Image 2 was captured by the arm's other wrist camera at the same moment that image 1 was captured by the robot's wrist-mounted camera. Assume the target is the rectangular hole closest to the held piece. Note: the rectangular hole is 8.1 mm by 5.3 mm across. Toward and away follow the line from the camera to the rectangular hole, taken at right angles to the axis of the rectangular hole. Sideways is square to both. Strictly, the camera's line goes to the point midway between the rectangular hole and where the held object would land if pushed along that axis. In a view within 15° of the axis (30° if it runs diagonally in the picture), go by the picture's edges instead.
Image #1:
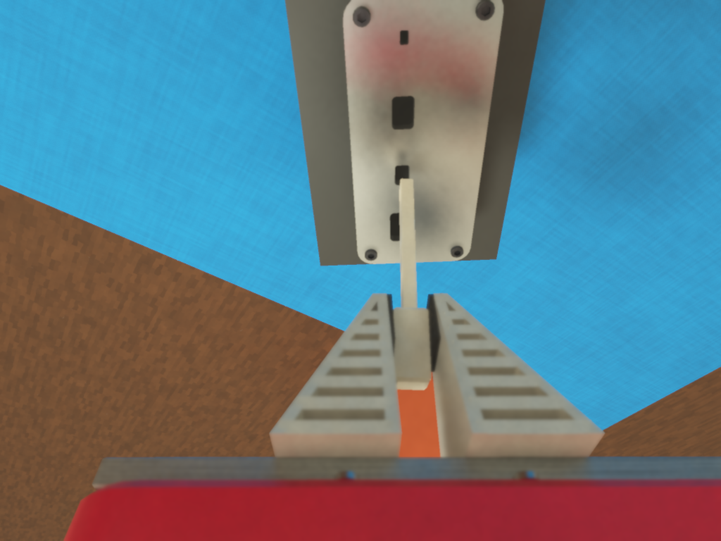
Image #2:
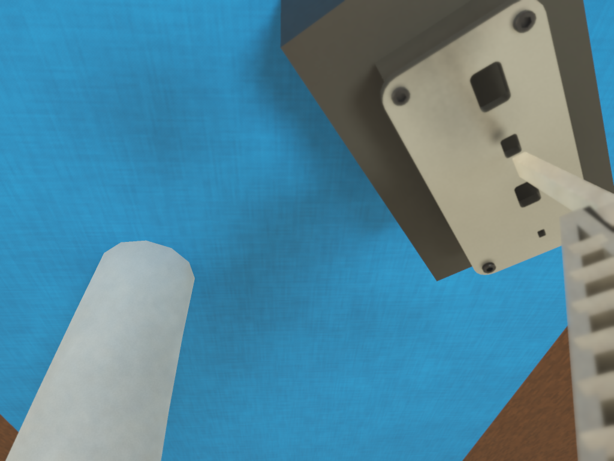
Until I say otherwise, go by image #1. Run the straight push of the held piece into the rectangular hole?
No. Tilt the held piece's rear end 6° right and 20° towards the camera, pivoting on its tip. Turn it 3° counterclockwise, as seen from its rear end. Shift the held piece 0.9 mm left and 1.1 mm away from the camera. Then push it straight in.
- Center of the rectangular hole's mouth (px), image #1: (402, 175)
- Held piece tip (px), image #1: (406, 185)
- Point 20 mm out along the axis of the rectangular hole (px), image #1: (406, 205)
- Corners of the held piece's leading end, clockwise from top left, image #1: (400, 178), (413, 178), (411, 191), (399, 191)
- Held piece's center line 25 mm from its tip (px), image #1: (407, 246)
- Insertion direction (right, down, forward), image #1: [0.00, -0.65, 0.76]
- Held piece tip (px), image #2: (522, 164)
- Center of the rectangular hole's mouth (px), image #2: (511, 146)
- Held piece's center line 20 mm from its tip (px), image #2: (553, 181)
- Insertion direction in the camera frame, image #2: [-0.04, -0.65, 0.76]
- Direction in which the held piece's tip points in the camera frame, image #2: [0.11, -0.37, 0.92]
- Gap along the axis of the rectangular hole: 9.0 mm
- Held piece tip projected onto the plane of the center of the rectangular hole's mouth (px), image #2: (509, 150)
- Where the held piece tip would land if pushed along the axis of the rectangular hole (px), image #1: (404, 172)
